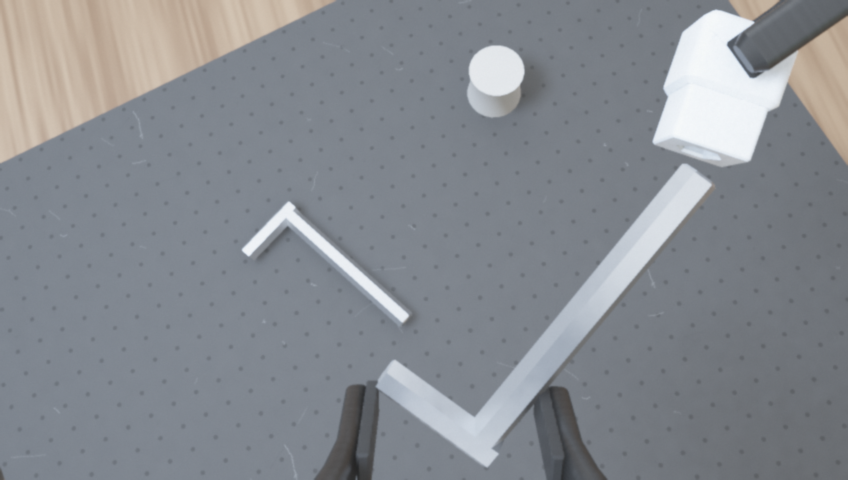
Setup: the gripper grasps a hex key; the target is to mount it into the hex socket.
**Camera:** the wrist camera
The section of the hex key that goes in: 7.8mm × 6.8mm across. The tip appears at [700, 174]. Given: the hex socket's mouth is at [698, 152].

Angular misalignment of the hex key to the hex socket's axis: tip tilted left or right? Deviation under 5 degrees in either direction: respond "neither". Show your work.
Tip at [700, 174]
50 mm back along its center line: [538, 369]
If it were straight, that would be at [613, 422]
The difference has a component of 89.5 px left
At about 5.21 px/mm, that's 89.5 / 5.21 = 17.2 mm
Its rear end leans asin(17.2 / 50) = 20° that way, so its tip points right
Final answer: right
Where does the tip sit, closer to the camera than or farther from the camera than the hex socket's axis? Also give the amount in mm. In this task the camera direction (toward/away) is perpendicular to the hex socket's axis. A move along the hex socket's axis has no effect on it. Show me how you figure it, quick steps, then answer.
Tip at [700, 174], hex socket at [698, 152]
Gap along the axis ≈ 4.9 mm
Pushed straight in, it lands at [709, 149]
Its miss has a component of 5.3 px closer to the camera
Scale that way ≈ 1.02 px/mm
Offset = 5.3 / 1.02 = 5.2 mm
Final answer: 5.2 mm closer
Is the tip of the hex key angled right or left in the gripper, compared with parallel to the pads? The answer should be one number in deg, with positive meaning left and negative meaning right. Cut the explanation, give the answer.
-35
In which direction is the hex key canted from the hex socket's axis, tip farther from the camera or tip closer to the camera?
closer
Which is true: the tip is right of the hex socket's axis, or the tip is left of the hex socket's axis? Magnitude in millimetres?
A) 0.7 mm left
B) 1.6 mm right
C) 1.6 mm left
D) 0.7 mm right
B
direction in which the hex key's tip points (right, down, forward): [0.58, -0.78, -0.23]
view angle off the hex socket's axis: 79 degrees
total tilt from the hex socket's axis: 21 degrees
